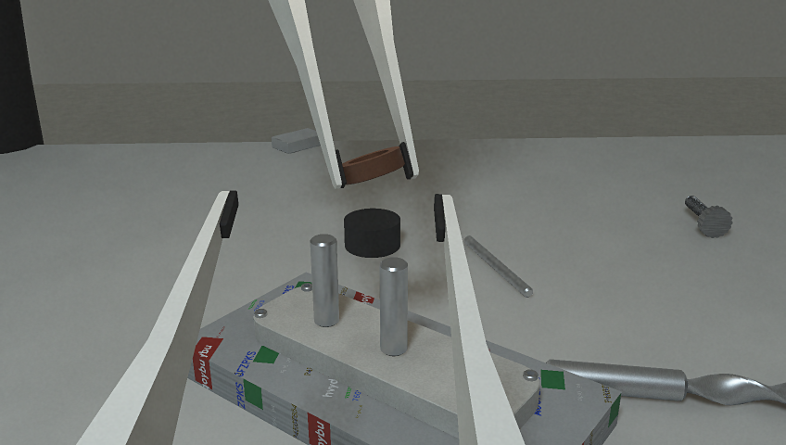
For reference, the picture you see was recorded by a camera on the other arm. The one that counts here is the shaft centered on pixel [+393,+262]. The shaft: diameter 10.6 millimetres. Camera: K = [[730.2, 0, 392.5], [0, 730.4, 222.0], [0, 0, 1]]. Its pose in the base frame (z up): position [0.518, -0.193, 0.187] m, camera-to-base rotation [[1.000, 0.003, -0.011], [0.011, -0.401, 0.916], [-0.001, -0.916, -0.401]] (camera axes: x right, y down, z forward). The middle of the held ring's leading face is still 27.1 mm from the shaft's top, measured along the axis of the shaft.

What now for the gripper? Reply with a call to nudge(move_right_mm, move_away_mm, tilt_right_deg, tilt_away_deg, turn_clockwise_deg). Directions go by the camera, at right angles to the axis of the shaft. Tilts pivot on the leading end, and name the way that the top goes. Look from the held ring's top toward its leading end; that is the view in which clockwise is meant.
nudge(7.1, -21.2, 17, -12, 0)
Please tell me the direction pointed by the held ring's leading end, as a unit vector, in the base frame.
[0.30, -0.19, -0.93]
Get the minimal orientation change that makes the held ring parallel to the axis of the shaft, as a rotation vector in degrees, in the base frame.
[11, 18, 0]
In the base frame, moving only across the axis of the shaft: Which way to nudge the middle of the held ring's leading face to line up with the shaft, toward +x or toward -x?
+x
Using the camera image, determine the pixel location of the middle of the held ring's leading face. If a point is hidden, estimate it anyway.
[374, 174]
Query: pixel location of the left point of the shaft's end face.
[381, 262]
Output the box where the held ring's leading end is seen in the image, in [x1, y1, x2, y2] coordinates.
[343, 163, 405, 185]
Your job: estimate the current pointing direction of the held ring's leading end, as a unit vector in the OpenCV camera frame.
[0.30, 0.93, 0.19]
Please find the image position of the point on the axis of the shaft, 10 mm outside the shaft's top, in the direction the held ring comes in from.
[393, 237]
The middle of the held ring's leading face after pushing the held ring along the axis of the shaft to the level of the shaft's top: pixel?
[375, 238]
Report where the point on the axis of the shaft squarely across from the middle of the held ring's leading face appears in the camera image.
[393, 194]
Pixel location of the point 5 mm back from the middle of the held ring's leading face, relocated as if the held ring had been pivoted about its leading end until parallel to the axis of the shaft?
[374, 161]
